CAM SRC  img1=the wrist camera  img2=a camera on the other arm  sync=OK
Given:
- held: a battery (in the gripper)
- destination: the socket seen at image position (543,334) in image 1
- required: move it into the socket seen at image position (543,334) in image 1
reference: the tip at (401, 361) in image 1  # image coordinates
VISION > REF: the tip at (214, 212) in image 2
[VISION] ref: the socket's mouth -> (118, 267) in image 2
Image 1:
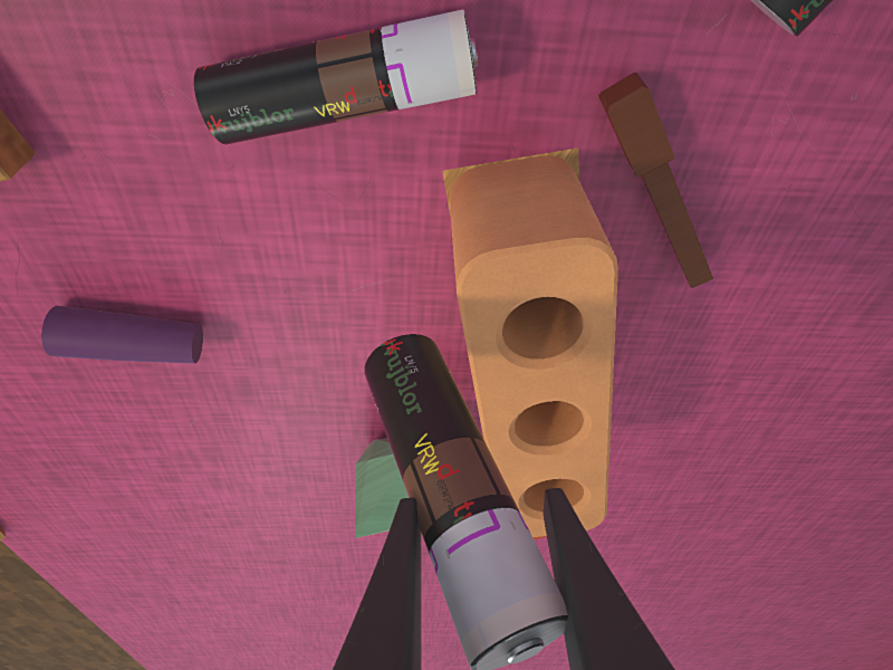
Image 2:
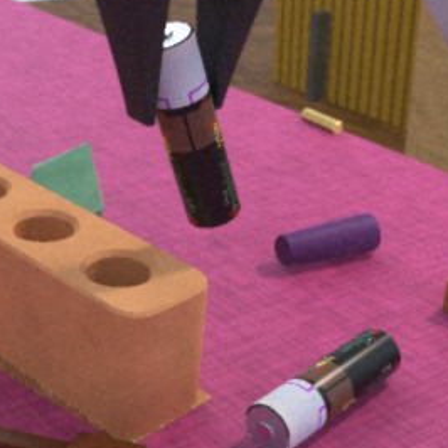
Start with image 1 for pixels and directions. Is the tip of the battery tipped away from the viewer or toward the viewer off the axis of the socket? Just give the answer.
toward
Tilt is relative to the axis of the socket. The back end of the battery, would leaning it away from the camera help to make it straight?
No
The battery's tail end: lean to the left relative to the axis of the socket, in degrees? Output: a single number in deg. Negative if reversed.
-18
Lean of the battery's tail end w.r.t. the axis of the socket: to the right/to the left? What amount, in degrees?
18° right
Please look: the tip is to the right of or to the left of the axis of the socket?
left
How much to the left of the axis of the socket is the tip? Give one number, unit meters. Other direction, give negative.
0.036
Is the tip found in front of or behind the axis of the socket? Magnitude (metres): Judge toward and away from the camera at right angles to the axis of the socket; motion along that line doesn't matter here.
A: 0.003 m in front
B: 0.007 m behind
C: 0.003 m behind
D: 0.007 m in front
D
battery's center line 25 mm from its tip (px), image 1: (437, 446)
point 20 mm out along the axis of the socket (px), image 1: (558, 390)
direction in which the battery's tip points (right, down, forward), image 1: [-0.35, -0.67, 0.65]
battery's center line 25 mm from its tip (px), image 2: (196, 150)
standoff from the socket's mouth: 0.012 m
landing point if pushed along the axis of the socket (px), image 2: (211, 244)
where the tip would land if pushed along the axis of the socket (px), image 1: (403, 328)
